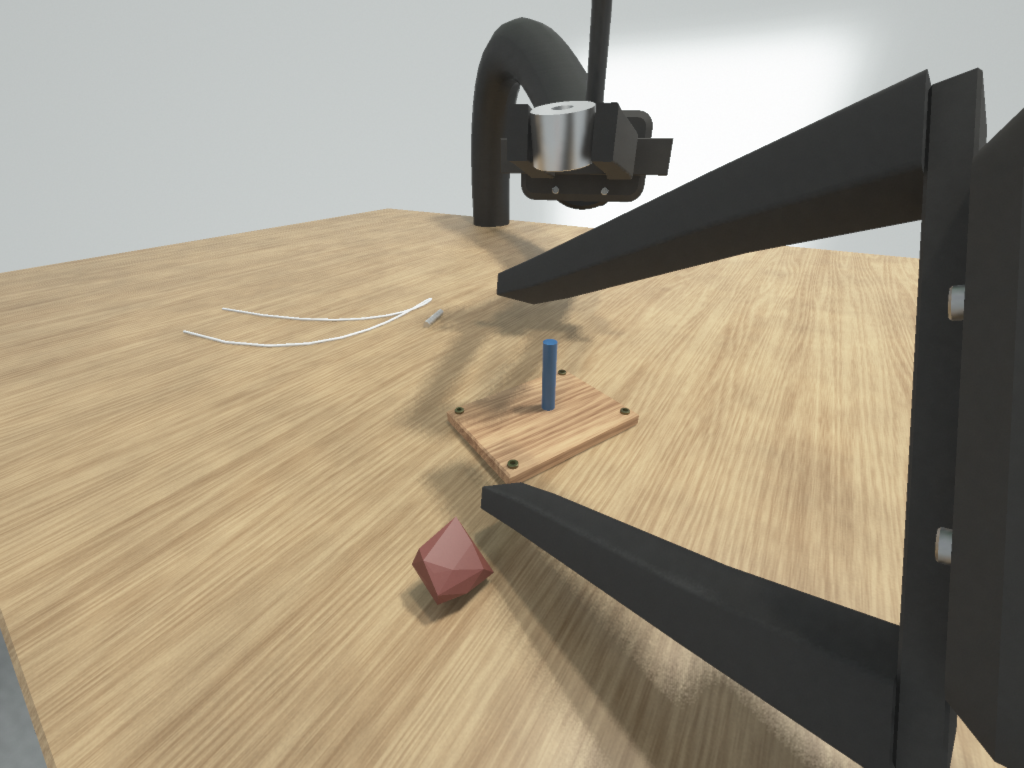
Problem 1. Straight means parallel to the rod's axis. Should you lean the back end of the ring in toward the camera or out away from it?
away

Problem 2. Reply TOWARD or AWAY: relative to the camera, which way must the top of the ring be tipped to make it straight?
AWAY

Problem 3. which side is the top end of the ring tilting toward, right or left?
left

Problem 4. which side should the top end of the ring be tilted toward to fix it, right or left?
right

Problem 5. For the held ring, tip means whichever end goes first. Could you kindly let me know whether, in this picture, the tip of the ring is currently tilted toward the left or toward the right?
The tip is tilted toward the right.

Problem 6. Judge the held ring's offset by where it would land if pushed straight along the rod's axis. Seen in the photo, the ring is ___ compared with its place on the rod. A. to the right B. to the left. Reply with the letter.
A

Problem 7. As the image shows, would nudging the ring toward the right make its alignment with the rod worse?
Yes

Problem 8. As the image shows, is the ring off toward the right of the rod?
Yes

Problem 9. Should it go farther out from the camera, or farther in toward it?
Farther in toward the camera, 13 mm.

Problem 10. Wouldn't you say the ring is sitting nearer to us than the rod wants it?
No

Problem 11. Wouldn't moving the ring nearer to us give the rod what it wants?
Yes
